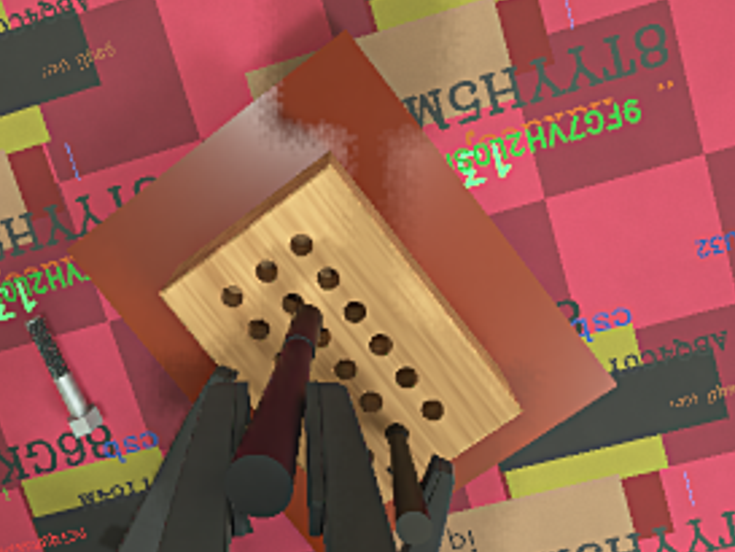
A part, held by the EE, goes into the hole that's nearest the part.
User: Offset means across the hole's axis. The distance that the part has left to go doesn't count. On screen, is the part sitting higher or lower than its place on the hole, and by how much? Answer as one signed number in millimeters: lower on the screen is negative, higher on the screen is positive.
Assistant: +2.2 mm
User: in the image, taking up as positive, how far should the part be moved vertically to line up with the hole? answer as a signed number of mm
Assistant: -2.2 mm
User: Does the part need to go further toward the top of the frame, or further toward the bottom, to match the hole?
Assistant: Further toward the bottom
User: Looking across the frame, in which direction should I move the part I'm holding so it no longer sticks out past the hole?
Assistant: To the left.
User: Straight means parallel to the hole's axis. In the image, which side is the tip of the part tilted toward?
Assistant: Right
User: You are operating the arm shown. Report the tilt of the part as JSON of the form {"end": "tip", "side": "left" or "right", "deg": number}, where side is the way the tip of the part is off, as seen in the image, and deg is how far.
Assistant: {"end": "tip", "side": "right", "deg": 5}
